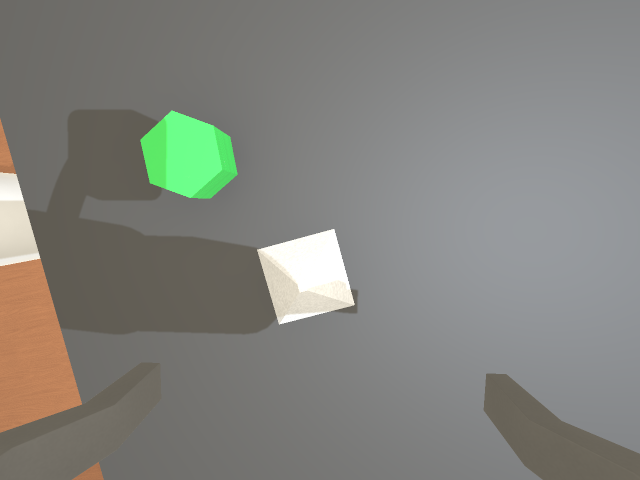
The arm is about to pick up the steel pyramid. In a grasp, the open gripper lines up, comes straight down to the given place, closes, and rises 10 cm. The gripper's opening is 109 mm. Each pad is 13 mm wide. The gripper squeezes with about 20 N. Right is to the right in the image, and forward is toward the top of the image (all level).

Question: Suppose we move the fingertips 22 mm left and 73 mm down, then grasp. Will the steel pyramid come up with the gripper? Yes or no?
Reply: No

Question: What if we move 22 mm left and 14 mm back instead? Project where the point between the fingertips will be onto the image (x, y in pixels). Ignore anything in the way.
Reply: (257, 425)

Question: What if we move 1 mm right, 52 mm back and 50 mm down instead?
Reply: (326, 434)

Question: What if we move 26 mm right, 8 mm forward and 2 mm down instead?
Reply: (398, 362)

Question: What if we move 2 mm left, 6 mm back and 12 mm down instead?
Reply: (315, 385)

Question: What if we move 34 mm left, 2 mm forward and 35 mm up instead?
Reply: (171, 453)

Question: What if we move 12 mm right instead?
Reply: (355, 387)

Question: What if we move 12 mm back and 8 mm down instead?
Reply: (321, 406)

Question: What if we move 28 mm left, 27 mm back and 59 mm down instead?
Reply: (269, 374)
